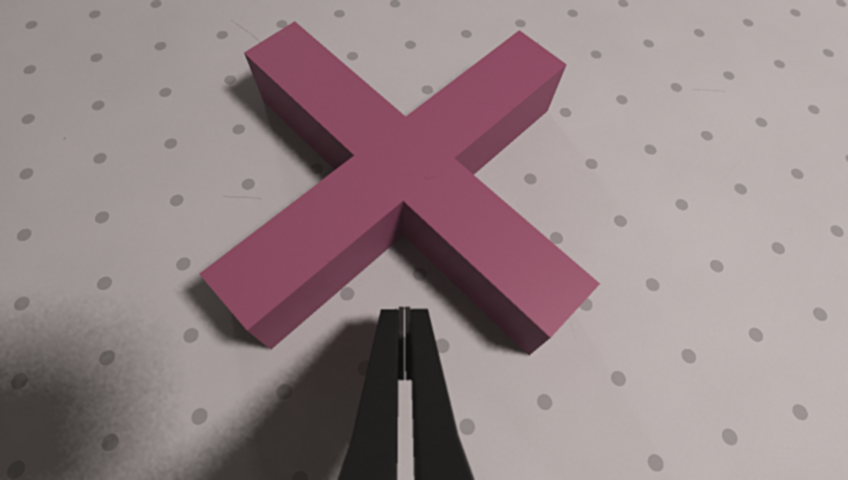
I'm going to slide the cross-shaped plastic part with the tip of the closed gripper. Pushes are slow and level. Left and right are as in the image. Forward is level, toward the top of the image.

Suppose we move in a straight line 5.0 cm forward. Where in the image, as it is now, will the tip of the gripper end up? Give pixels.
(405, 176)

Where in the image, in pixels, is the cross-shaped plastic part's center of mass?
(404, 177)

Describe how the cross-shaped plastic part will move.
It slides along with almost no turn.

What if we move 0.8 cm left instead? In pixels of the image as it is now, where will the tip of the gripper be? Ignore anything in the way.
(376, 328)

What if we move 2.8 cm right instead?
(504, 329)

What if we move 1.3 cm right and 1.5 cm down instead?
(445, 340)

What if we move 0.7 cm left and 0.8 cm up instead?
(379, 321)
